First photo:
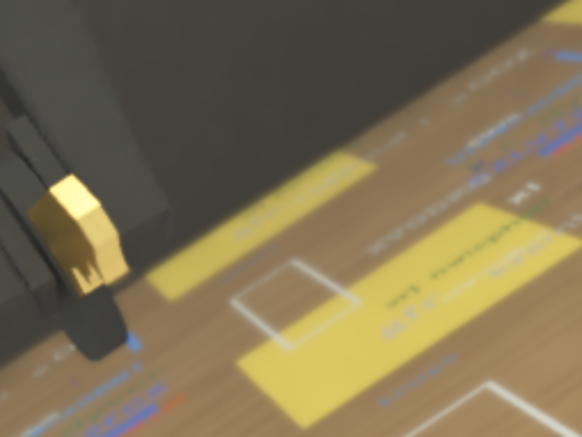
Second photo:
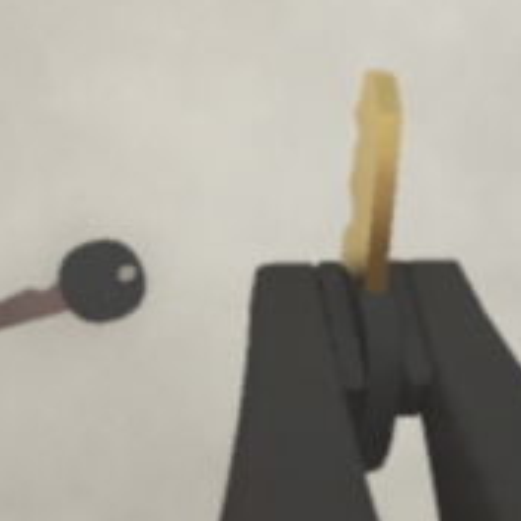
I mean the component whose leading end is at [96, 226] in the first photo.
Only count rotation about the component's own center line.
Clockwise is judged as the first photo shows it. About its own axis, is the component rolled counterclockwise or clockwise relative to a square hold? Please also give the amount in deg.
Counterclockwise, 3°
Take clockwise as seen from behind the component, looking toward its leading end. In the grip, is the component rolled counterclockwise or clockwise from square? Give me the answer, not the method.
Clockwise
